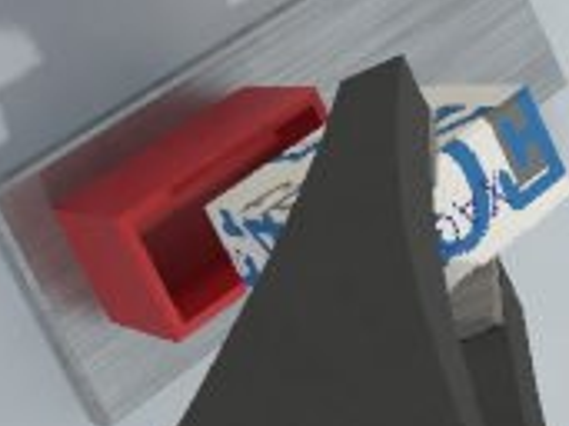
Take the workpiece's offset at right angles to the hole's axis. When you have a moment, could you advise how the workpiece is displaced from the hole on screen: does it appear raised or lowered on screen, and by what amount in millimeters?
Raised, 3.1 mm

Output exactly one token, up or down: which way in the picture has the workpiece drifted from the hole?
up

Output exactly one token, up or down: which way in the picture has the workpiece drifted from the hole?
up

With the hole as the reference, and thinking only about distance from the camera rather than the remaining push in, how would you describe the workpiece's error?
Further from the camera than the target
